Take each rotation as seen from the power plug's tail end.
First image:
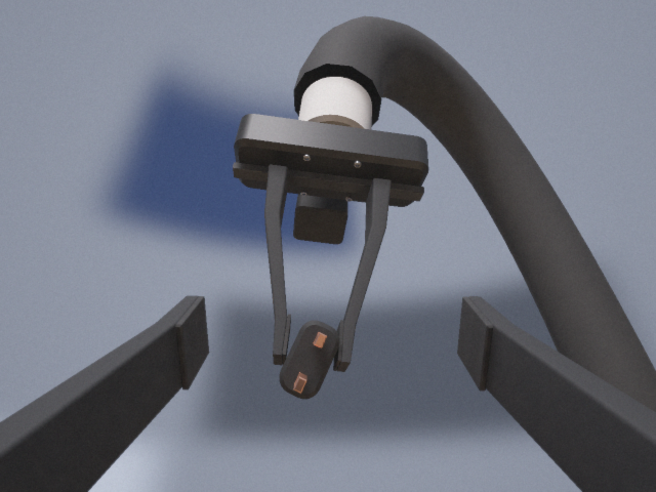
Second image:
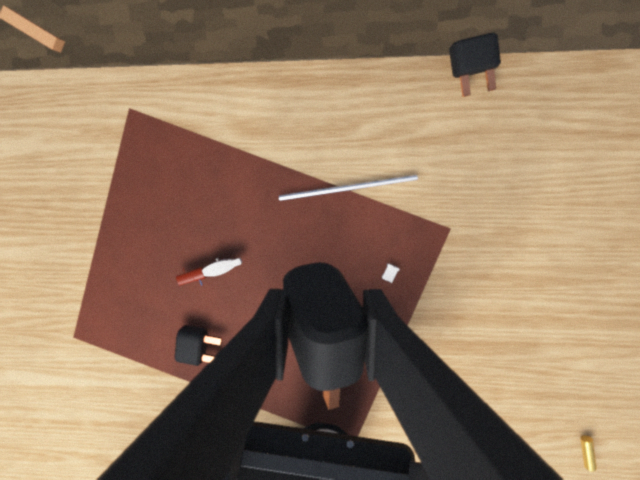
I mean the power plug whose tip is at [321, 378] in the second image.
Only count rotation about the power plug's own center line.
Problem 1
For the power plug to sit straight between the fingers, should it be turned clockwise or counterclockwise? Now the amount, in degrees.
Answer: 19° clockwise
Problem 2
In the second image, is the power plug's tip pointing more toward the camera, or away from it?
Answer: Away
